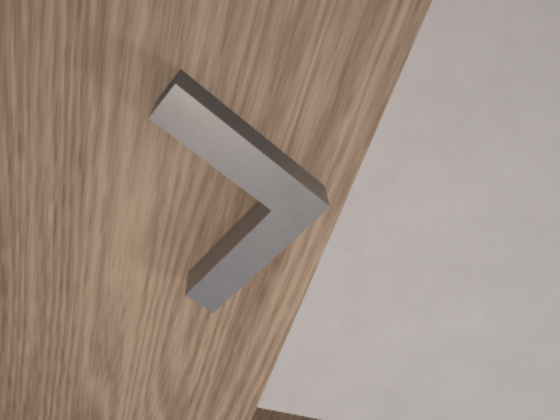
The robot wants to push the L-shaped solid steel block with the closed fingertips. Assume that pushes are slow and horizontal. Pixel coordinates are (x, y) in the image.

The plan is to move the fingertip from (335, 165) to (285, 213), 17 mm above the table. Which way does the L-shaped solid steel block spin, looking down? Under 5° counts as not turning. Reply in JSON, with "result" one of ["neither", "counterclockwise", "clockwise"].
{"result": "clockwise"}
